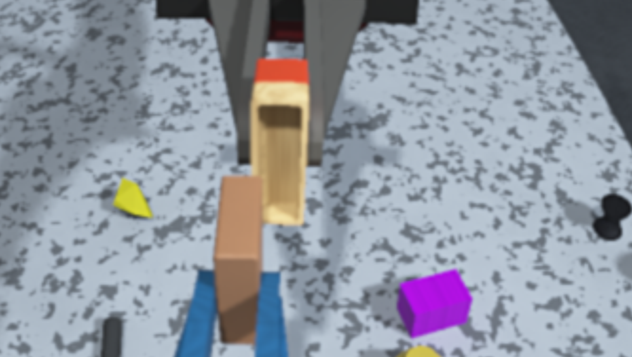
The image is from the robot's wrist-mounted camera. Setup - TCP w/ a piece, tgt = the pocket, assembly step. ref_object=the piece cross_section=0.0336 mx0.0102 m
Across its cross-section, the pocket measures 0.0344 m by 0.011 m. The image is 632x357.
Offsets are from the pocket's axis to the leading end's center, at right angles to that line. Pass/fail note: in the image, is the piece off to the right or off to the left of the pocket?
Off to the left
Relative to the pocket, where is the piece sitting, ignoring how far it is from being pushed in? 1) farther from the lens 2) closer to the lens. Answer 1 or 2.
1
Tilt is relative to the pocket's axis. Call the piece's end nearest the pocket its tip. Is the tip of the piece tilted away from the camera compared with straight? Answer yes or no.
no
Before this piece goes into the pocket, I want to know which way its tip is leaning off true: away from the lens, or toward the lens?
Toward the lens
